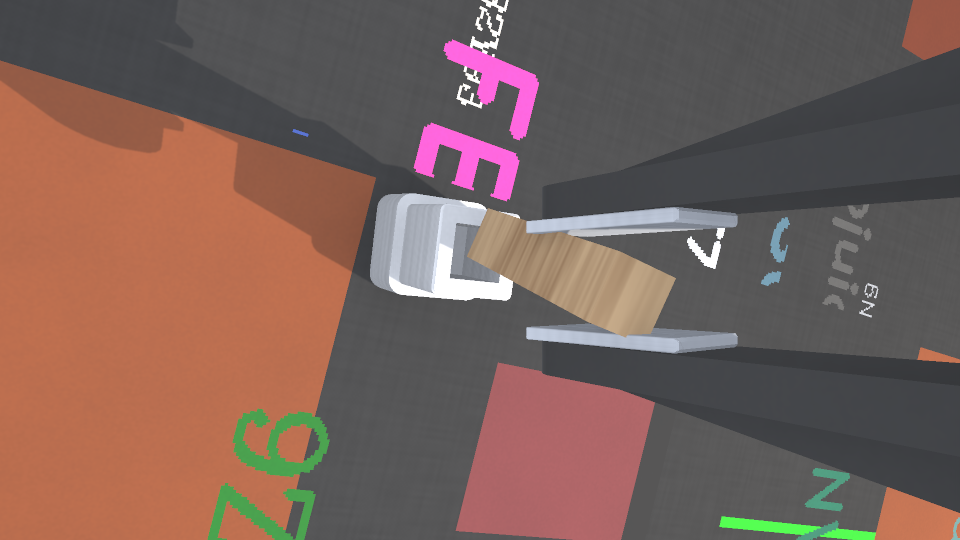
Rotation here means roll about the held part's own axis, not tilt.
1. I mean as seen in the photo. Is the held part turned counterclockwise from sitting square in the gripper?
no
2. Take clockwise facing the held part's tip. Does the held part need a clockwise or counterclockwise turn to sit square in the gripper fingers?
clockwise
